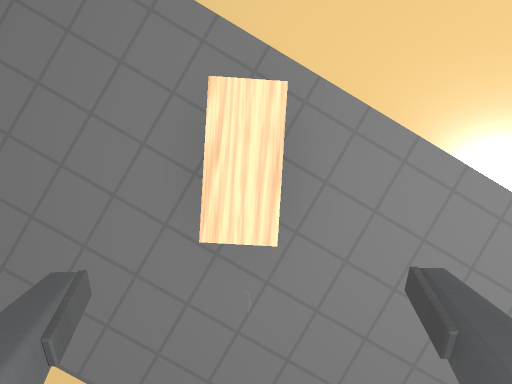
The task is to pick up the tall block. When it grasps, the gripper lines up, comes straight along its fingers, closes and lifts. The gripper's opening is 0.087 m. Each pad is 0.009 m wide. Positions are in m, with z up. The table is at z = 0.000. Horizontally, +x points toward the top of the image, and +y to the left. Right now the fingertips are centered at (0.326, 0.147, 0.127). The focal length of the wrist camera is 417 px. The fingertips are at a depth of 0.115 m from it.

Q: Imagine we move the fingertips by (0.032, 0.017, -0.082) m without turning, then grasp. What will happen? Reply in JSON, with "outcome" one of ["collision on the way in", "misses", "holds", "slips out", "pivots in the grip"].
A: {"outcome": "holds"}
